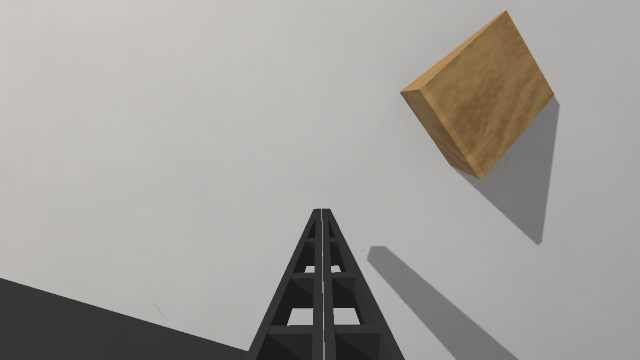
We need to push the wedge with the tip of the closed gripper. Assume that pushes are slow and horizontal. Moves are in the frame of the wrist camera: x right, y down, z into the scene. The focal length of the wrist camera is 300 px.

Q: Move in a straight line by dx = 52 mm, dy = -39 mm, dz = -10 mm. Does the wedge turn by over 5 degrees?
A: No.

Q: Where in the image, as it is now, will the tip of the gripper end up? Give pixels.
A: (468, 111)

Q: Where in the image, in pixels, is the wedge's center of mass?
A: (471, 103)

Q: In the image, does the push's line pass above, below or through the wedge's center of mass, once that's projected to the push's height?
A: Through it
